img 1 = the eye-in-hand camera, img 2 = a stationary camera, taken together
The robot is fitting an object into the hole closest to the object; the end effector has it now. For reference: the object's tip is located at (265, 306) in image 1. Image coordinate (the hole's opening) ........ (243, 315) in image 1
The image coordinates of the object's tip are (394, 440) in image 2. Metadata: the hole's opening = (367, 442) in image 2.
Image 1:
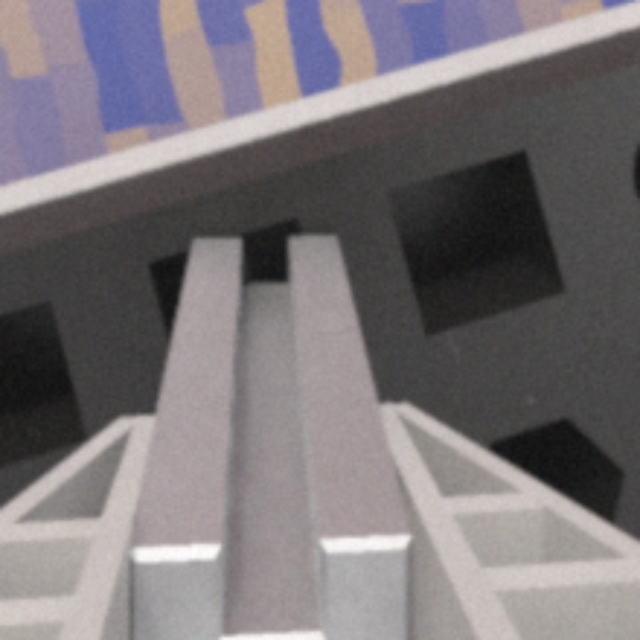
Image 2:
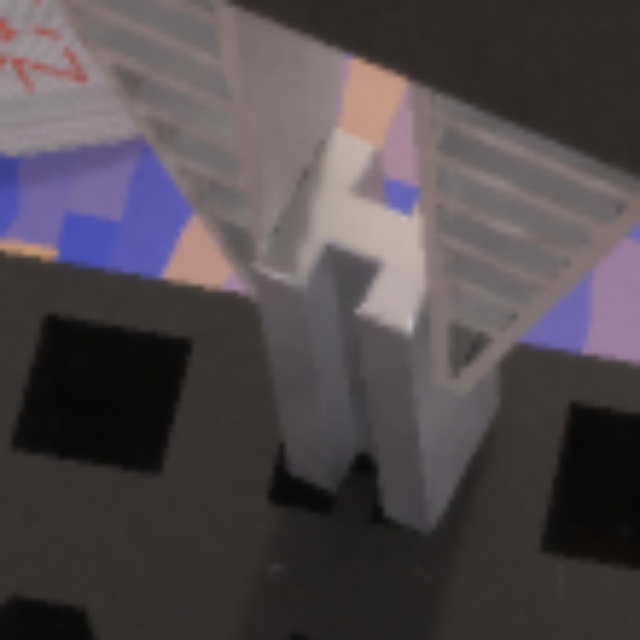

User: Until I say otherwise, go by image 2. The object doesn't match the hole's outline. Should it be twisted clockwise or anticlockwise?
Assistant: anticlockwise

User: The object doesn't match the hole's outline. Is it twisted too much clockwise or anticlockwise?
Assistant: clockwise

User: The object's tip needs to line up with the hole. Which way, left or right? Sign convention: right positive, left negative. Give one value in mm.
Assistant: -3.4

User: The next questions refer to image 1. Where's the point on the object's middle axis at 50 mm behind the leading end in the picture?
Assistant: (269, 560)

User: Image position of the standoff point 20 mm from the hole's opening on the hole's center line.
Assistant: (242, 377)

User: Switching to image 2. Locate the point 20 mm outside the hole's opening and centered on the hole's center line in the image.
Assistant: (366, 371)

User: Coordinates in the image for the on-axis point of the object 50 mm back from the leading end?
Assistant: (373, 274)

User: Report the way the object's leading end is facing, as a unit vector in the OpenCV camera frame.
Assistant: [0.12, 0.41, 0.90]

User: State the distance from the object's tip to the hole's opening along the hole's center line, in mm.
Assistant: 0.9 mm

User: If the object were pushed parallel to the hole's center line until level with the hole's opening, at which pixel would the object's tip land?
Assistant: (394, 443)

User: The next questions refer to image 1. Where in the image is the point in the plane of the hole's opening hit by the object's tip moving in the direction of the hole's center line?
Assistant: (265, 304)
